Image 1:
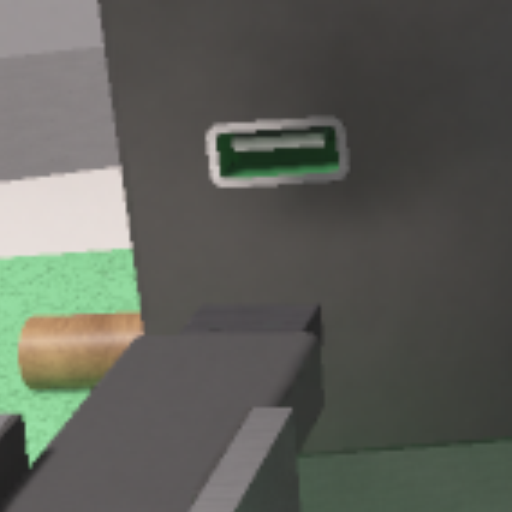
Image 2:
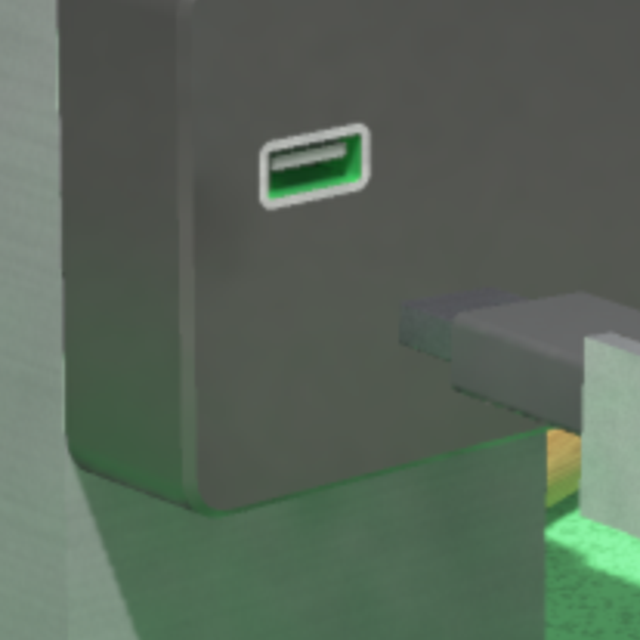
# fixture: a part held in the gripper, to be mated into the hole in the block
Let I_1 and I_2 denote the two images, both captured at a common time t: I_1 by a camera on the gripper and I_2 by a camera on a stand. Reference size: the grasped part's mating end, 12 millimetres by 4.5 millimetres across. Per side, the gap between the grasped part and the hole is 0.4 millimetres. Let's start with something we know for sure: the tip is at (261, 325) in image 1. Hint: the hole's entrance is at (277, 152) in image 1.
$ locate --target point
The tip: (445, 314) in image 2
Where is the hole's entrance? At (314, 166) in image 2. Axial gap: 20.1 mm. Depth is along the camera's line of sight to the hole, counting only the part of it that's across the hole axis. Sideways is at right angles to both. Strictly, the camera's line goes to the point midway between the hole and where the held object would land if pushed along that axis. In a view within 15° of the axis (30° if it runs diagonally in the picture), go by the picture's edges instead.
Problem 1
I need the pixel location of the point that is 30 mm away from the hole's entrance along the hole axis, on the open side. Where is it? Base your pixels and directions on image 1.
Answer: (220, 246)

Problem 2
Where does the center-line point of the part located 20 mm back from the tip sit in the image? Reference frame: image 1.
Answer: (206, 408)

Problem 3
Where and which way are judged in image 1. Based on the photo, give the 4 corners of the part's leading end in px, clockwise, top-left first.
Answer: (199, 304), (320, 302), (323, 345), (203, 347)

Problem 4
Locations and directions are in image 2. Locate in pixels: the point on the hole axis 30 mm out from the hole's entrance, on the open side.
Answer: (504, 223)

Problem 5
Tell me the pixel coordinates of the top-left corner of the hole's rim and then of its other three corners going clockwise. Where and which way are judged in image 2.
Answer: (266, 151), (361, 132), (361, 180), (266, 200)

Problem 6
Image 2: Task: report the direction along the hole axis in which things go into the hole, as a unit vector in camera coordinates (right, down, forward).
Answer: [-0.72, -0.19, 0.67]

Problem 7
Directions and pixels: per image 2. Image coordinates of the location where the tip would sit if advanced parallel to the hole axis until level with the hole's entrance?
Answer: (320, 274)

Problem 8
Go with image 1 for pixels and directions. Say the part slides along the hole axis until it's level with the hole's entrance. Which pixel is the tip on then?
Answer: (296, 256)

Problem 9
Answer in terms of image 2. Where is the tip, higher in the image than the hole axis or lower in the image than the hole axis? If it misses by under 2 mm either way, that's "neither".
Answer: Lower

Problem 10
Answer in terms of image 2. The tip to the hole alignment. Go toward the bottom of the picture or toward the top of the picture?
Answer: Up

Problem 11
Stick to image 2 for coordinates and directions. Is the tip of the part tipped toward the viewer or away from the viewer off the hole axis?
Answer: Away

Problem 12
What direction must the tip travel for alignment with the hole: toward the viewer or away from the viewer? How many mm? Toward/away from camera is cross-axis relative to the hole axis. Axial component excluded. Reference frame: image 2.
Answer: 5.3 mm toward

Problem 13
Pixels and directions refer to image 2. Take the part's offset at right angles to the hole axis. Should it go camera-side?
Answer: Yes.

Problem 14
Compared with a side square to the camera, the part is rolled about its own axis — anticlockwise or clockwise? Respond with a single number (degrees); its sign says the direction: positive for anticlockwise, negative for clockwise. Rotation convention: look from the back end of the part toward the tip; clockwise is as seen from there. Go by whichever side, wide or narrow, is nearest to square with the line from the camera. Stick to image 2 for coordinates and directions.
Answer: 23.1

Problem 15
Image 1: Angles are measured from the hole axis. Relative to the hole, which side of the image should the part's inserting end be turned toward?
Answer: Left

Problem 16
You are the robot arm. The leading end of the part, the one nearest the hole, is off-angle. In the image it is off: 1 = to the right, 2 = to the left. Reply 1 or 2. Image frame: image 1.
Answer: 1

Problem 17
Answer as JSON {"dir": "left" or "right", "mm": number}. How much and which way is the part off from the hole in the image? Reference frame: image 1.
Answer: {"dir": "right", "mm": 7.0}

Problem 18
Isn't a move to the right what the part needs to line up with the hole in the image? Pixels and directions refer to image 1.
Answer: No
